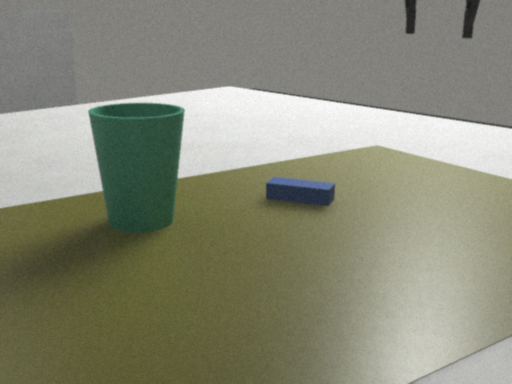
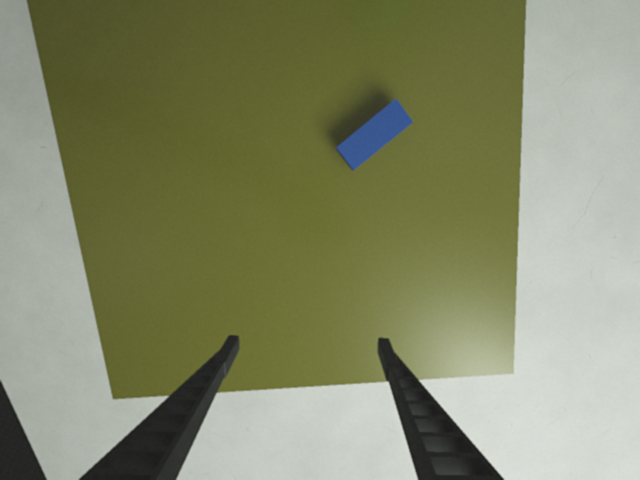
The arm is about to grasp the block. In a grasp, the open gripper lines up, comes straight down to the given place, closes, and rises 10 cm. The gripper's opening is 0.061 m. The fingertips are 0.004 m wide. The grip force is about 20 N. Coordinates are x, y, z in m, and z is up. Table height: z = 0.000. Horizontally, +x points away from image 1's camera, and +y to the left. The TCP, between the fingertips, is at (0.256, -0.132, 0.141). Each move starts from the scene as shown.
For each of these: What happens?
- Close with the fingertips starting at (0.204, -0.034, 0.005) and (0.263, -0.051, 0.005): It's held firmly, and lifts cleanly.
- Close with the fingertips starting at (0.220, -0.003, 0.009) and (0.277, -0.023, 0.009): It's held firmly, and lifts cleanly.
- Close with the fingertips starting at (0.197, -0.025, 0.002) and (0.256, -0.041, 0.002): It's held firmly, and lifts cleanly.
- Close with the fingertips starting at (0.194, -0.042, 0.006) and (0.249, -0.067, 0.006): The fingers miss it, and close on air.
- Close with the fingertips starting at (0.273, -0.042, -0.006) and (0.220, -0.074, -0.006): A finger hits the table on the way in.
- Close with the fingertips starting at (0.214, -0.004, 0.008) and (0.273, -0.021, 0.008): It's held firmly, and lifts cleanly.
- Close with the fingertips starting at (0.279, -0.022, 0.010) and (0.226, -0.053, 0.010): A finger catches its edge, and pushes it aside.
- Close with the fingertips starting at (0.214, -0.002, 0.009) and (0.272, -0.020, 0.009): It's held firmly, and lifts cleanly.
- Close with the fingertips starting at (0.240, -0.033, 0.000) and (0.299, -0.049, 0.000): A finger hits the block on the way in.
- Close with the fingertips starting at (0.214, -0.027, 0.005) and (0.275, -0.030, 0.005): It's held firmly, and lifts cleanly.
